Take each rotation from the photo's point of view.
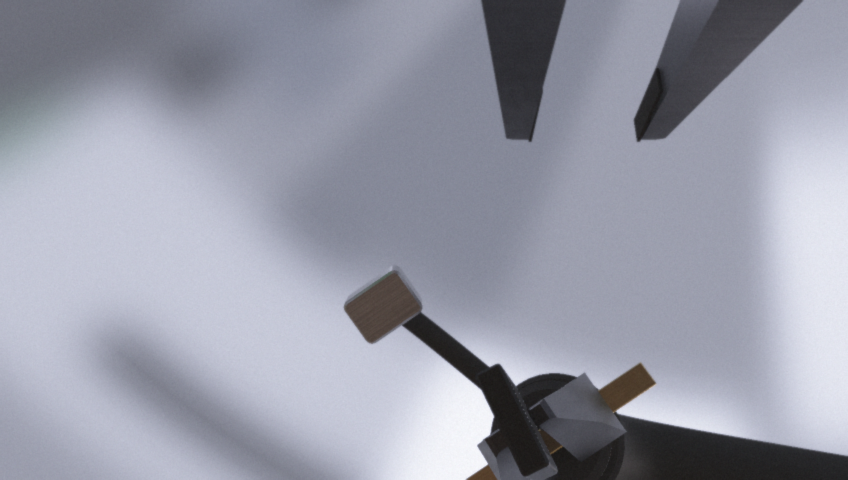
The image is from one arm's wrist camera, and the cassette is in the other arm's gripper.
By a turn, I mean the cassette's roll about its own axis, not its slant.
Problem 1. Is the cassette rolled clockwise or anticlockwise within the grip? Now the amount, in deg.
6.8 degrees clockwise

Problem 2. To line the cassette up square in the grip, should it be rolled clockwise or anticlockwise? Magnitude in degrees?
6.8 degrees anticlockwise
